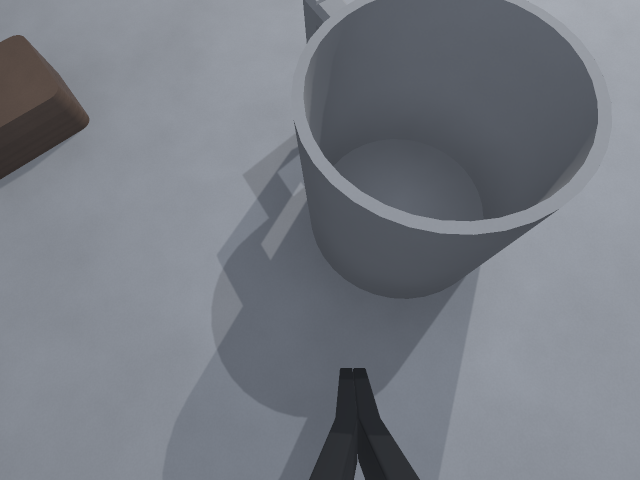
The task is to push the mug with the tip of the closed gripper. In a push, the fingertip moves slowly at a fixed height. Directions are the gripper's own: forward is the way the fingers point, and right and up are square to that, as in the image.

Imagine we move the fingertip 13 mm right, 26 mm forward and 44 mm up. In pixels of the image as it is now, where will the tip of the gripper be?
(379, 258)

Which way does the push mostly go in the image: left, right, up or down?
up

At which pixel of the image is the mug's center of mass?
(403, 166)

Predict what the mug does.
It slides along with almost no turn.

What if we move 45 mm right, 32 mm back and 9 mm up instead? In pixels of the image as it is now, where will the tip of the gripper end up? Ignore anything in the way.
(513, 425)

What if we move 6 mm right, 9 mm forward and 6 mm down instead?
(365, 387)
